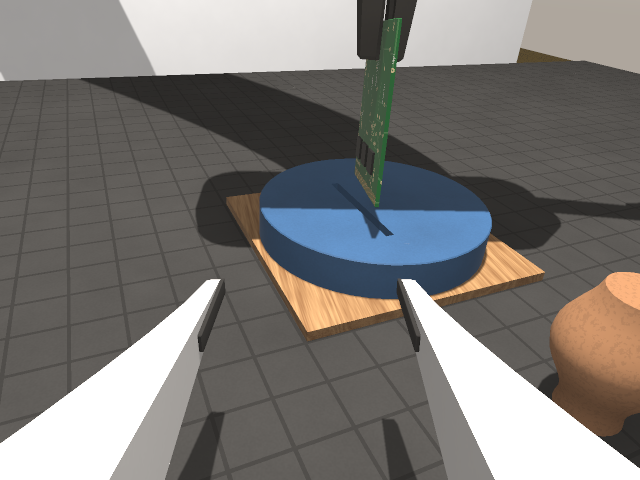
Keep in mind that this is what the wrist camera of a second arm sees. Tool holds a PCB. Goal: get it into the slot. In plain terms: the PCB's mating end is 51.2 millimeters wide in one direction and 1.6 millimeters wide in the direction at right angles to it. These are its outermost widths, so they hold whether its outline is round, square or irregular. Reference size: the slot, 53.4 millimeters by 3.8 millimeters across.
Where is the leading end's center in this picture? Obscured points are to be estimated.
[365, 188]

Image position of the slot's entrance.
[359, 207]

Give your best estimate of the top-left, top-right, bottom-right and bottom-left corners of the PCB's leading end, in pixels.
[354, 174], [357, 174], [378, 207], [374, 207]

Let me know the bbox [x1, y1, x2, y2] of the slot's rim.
[330, 182, 394, 236]

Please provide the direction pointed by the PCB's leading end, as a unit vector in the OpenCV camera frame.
[-0.07, 0.92, 0.38]

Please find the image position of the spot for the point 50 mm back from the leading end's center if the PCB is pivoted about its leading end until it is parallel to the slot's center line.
[379, 69]

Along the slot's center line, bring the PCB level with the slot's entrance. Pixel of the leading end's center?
[362, 209]

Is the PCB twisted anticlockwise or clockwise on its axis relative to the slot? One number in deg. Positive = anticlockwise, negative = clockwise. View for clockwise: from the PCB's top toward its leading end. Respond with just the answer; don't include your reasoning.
-19.3

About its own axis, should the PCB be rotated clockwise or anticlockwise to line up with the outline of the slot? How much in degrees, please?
Anticlockwise, 19.3°

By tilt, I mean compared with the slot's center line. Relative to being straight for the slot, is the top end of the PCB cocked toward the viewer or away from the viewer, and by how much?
Away from the viewer, 8.8°

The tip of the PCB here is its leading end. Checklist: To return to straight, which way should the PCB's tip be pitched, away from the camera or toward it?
The tip should be pitched 8.8° away from the camera.

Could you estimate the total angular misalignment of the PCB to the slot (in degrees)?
8.8°
